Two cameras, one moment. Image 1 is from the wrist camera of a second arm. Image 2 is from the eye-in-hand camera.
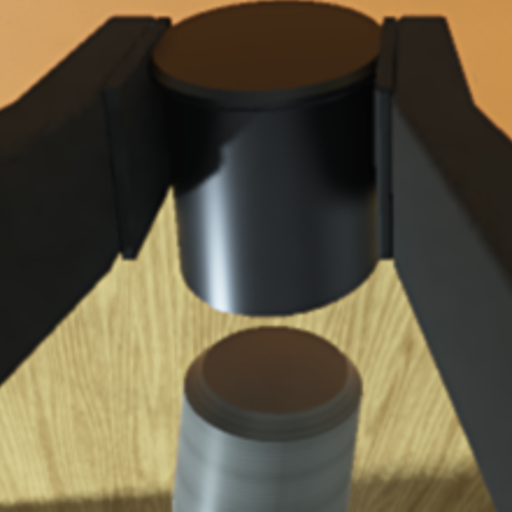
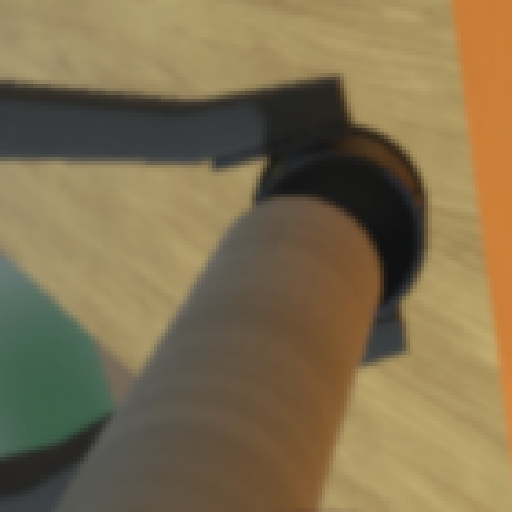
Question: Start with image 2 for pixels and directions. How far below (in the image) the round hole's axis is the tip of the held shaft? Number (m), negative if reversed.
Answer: 0.0019
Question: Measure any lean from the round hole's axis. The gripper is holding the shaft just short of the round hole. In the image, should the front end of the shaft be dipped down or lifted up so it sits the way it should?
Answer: down
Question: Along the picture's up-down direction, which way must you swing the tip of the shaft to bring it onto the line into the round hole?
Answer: Downward
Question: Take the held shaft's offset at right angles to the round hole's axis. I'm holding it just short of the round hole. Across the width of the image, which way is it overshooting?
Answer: To the left.
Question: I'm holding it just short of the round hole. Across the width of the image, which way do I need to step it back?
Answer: To the right.
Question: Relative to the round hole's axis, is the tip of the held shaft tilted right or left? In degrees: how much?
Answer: 7° right
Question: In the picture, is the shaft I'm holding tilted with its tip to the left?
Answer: No
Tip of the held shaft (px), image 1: (276, 366)
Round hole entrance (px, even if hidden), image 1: (282, 252)
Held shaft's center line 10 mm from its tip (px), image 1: (268, 440)
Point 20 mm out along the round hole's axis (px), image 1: (289, 384)
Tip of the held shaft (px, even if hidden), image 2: (299, 272)
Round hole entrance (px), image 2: (338, 241)
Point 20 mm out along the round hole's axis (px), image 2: (337, 269)
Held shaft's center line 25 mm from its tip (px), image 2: (265, 348)
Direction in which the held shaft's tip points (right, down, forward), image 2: [0.13, -0.43, 0.89]
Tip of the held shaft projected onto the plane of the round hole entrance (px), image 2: (302, 255)
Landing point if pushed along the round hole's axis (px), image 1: (271, 280)
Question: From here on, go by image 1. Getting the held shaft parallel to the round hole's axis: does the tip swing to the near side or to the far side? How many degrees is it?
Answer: 8° to the near side
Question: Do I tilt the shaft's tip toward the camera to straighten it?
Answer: Yes.
